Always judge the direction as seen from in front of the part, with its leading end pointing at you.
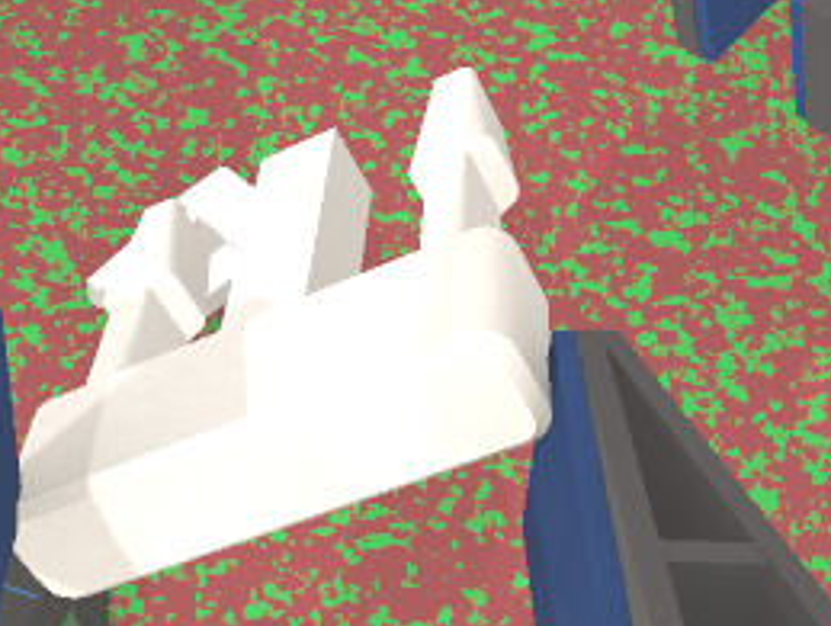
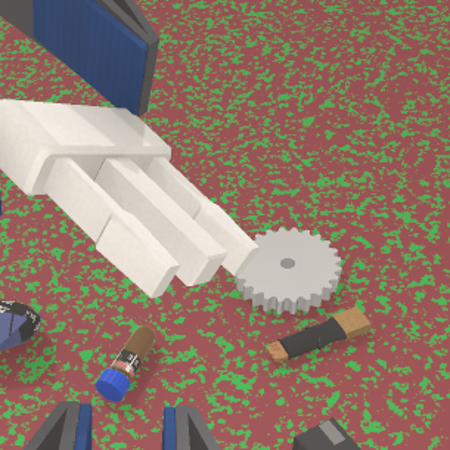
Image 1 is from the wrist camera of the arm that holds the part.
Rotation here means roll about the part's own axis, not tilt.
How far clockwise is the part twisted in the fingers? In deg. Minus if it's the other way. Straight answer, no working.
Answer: 30.9
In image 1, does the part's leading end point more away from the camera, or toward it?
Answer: away
